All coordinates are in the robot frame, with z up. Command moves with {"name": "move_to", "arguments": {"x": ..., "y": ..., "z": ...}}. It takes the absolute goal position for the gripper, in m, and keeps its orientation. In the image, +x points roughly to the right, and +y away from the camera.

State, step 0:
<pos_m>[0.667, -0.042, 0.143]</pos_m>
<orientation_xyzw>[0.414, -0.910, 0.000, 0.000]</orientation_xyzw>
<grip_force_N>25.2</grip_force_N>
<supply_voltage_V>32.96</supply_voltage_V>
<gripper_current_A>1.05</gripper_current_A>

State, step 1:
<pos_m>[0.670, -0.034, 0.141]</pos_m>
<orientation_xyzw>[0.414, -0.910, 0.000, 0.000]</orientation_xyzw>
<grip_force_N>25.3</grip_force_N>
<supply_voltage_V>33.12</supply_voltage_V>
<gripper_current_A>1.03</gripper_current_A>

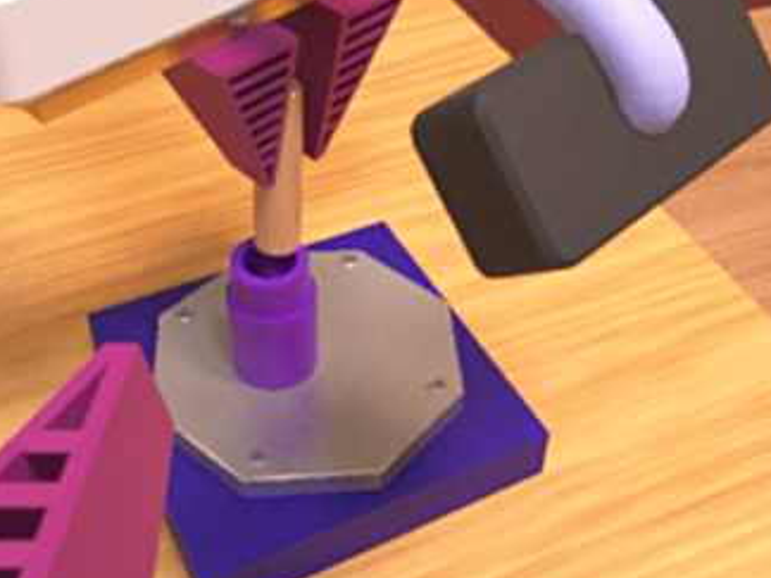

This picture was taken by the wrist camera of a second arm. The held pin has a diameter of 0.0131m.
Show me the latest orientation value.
[0.414, -0.910, 0.000, 0.000]
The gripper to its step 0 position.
{"name": "move_to", "arguments": {"x": 0.667, "y": -0.042, "z": 0.143}}
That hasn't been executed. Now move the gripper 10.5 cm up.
{"name": "move_to", "arguments": {"x": 0.670, "y": -0.034, "z": 0.246}}
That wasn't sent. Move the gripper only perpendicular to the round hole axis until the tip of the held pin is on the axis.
{"name": "move_to", "arguments": {"x": 0.667, "y": -0.032, "z": 0.141}}
